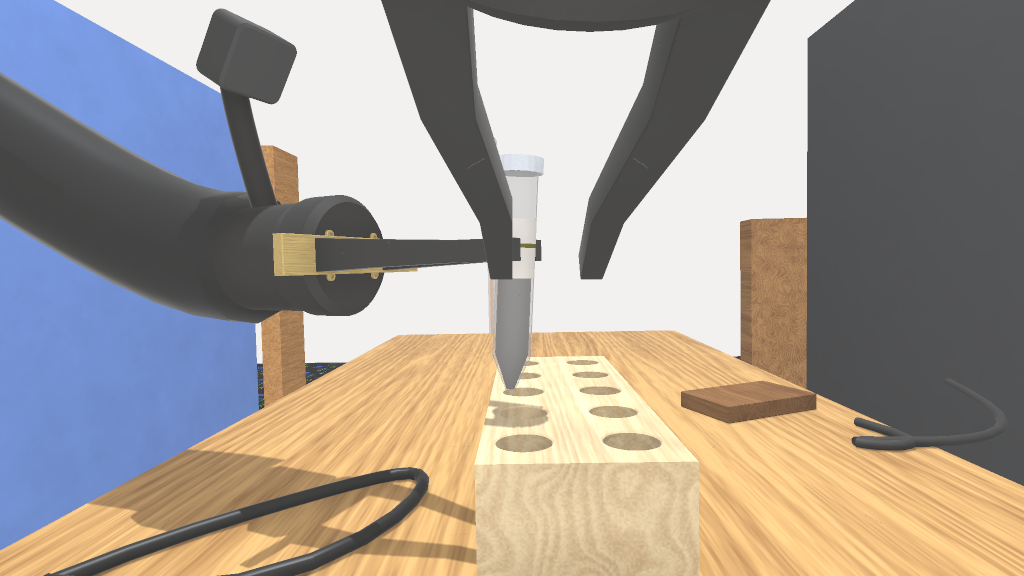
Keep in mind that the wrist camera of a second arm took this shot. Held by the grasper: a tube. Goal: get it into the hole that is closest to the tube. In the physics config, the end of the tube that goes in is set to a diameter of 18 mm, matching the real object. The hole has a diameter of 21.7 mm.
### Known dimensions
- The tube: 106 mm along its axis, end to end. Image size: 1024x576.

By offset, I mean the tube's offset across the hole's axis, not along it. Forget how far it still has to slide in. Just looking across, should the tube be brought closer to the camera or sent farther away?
closer

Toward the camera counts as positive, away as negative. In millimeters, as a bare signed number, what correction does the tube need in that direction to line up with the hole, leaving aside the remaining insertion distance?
5.6

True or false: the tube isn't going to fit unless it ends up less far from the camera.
True

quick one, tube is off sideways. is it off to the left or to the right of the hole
to the left

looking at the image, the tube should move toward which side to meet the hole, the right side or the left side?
the right side

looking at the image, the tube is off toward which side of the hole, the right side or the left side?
the left side

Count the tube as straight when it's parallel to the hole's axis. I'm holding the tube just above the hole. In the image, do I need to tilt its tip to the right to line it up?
Yes

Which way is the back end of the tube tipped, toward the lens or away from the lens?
Toward the lens

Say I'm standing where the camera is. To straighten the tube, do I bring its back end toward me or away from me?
Away

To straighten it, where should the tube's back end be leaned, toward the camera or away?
It should be leaned away from the camera.
